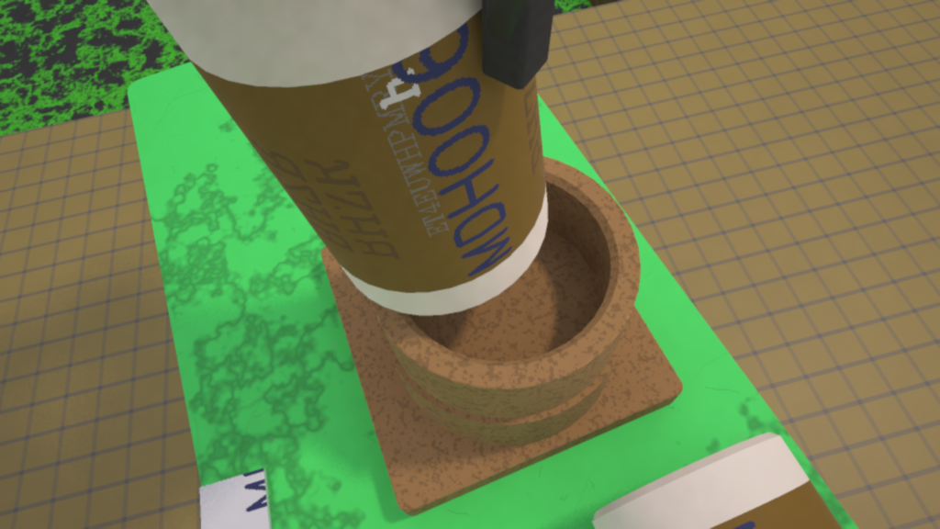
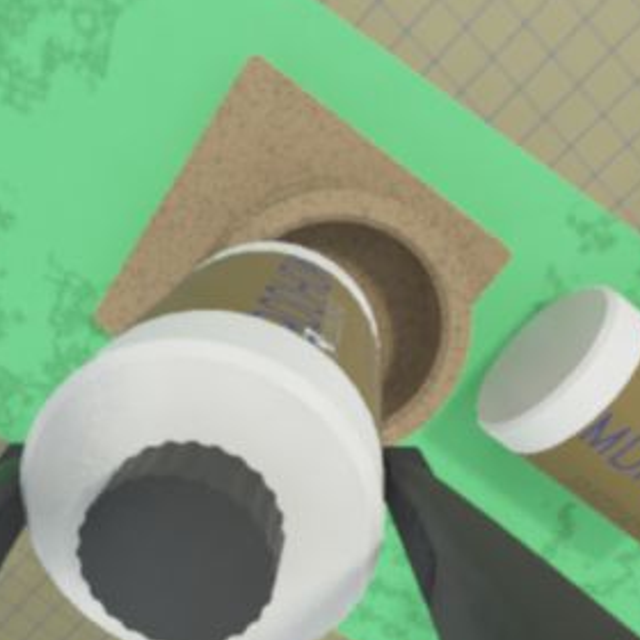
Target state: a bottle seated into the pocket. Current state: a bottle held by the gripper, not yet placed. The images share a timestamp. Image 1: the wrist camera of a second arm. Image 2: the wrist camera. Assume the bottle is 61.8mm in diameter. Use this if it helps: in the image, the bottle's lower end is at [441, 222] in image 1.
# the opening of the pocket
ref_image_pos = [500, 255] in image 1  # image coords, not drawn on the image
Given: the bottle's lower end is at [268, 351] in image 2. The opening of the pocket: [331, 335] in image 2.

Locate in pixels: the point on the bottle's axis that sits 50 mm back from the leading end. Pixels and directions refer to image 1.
[392, 91]
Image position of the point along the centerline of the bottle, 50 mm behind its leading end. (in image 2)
[240, 415]
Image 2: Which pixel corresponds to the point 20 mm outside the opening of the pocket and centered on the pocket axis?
[335, 352]
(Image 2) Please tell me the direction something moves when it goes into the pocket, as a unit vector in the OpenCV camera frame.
[0.08, -0.38, 0.92]
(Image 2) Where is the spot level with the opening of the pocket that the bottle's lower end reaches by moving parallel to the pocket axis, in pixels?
[269, 345]
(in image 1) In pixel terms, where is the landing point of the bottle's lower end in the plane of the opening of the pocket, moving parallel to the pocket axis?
[444, 235]
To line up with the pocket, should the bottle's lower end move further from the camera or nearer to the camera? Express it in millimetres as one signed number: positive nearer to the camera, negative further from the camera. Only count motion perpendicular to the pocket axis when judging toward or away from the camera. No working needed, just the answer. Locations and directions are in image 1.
9
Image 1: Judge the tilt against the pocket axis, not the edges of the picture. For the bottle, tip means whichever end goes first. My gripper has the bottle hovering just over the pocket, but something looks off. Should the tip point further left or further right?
Further left.
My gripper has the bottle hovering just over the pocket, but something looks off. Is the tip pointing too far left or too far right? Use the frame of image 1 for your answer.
Too far right.
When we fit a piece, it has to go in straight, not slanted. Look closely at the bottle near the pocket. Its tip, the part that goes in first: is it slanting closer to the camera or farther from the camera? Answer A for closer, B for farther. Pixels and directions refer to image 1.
A
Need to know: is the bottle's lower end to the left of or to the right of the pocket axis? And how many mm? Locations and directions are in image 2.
left, 18 mm
